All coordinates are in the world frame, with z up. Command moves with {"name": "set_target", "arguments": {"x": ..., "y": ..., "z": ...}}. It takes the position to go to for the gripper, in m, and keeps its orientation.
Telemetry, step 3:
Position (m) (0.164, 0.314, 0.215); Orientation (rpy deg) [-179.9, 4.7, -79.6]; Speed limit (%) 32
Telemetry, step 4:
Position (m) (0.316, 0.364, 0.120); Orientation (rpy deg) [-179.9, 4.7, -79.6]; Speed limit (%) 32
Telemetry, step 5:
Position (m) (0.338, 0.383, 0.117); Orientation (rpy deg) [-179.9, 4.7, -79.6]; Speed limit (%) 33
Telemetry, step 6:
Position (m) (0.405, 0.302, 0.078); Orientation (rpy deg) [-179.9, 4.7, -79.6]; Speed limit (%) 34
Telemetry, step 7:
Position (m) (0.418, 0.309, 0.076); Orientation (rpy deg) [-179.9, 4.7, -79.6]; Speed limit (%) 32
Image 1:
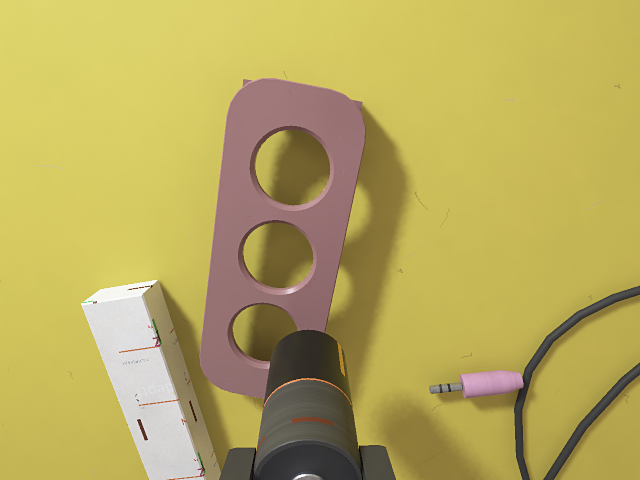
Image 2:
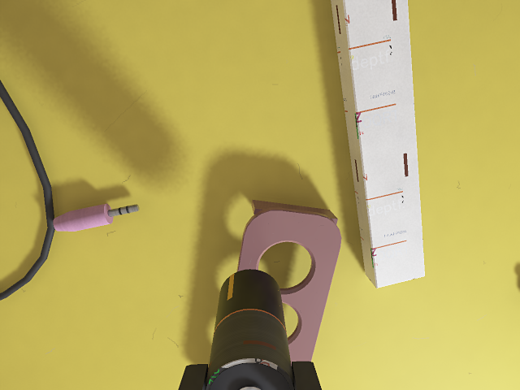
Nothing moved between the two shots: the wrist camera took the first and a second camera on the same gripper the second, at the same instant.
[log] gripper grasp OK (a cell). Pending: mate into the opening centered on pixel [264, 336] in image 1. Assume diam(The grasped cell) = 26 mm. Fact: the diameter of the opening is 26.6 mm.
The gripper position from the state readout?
(0.418, 0.309, 0.076)

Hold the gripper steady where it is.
{"name": "set_target", "arguments": {"x": 0.418, "y": 0.309, "z": 0.076}}

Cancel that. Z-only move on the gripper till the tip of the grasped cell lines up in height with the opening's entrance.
{"name": "set_target", "arguments": {"x": 0.418, "y": 0.309, "z": 0.057}}
